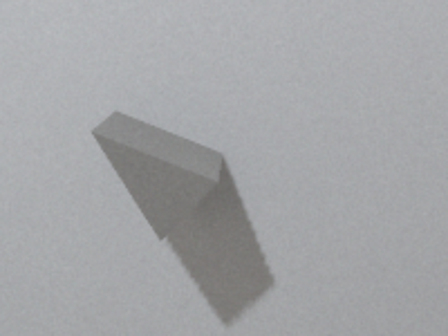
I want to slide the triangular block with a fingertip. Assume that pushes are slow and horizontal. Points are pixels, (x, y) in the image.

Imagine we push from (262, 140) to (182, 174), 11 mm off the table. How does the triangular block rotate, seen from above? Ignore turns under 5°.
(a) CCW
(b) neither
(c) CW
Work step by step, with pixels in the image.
In the image, it goes mostly left.
The center of mass is at (163, 170). Projected to the push's height, it's at (167, 164).
The push's line passes below the center of mass.
Pushing left, below the center of mass, turns it clockwise.
Answer: c
